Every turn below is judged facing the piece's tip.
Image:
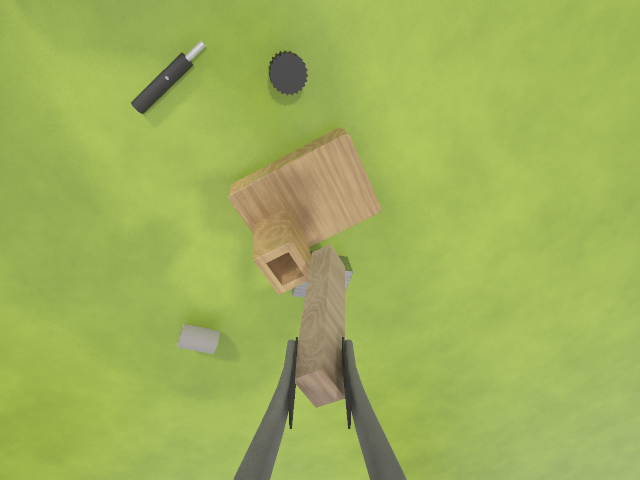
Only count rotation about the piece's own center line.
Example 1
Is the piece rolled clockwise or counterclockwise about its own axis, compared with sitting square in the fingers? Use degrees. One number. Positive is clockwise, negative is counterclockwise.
30
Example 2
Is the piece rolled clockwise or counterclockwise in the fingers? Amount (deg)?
30° clockwise
